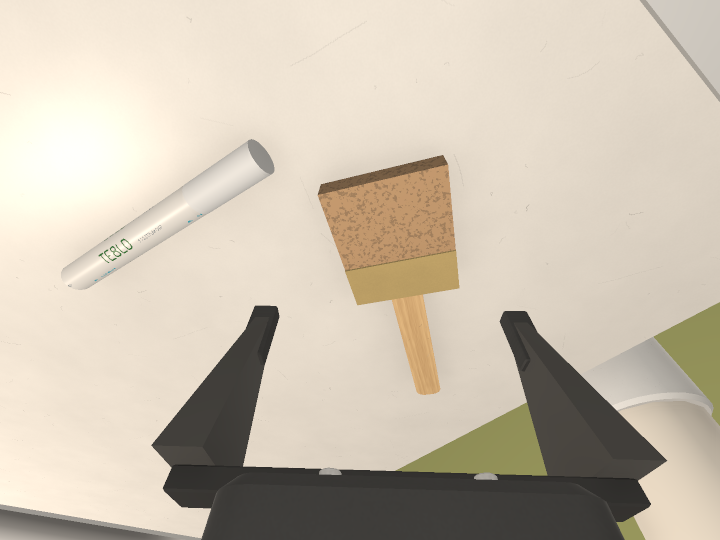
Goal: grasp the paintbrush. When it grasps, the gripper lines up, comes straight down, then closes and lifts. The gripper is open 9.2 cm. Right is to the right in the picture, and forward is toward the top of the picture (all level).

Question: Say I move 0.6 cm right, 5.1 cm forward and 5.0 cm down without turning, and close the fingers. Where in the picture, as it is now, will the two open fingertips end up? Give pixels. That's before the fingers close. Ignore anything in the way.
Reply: (299, 148) and (510, 150)

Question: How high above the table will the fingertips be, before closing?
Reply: 0.4 cm

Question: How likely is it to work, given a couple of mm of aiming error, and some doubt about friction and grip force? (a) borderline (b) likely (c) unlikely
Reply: c

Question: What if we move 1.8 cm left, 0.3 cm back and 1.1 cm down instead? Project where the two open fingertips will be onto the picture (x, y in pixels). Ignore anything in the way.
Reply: (245, 298) and (450, 303)

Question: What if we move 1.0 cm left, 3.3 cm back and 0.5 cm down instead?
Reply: (271, 350) and (458, 355)
